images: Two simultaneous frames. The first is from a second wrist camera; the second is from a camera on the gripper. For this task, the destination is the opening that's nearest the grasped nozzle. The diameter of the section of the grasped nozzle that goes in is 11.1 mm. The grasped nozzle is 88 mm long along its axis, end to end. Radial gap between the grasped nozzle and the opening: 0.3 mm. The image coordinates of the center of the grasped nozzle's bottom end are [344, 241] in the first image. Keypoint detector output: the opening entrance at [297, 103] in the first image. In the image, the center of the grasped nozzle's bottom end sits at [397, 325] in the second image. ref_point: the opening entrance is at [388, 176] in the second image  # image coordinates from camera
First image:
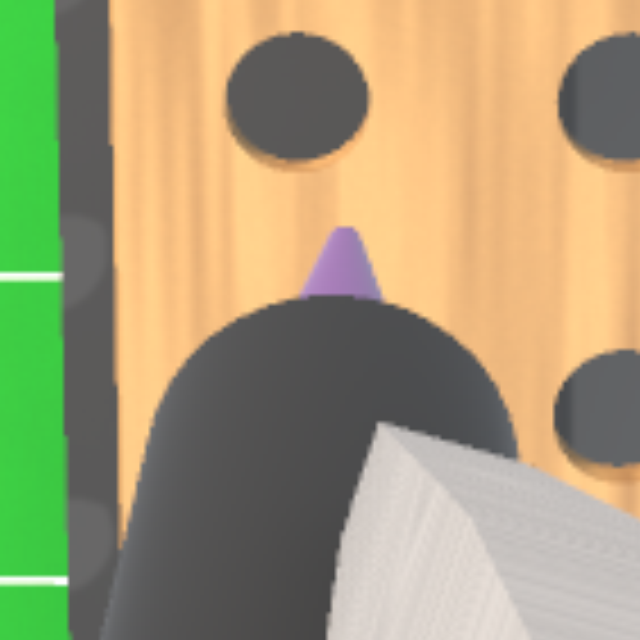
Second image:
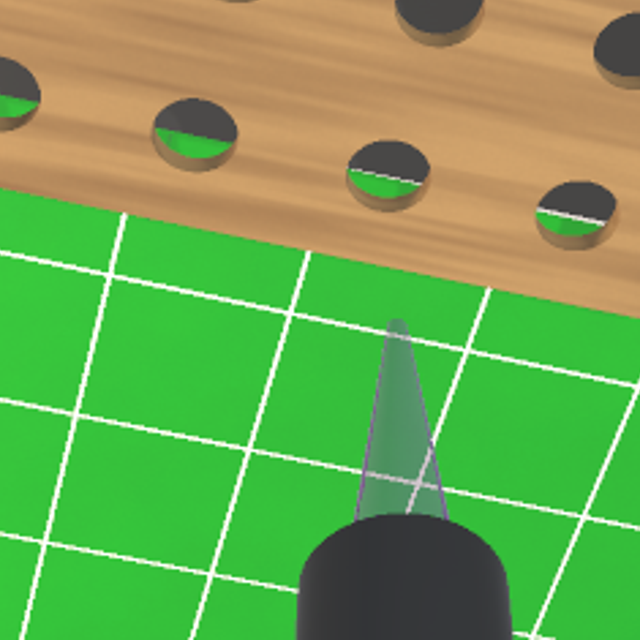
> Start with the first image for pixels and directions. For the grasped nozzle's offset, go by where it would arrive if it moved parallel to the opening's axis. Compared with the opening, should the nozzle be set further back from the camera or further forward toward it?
Further back
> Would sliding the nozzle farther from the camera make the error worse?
No
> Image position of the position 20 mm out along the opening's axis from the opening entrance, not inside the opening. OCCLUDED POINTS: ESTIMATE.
[287, 176]
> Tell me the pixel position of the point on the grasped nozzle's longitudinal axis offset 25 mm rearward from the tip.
[337, 382]
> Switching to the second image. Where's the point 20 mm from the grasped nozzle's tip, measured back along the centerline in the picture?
[400, 453]
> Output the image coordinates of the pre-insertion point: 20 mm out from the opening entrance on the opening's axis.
[390, 268]
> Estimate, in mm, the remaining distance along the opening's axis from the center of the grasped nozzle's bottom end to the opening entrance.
36.3 mm
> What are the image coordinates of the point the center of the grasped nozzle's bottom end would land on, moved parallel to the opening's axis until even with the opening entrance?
[393, 148]
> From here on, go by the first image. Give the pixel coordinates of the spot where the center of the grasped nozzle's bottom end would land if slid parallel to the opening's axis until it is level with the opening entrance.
[352, 97]
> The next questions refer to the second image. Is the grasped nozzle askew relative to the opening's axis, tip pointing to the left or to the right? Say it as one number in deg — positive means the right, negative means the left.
0
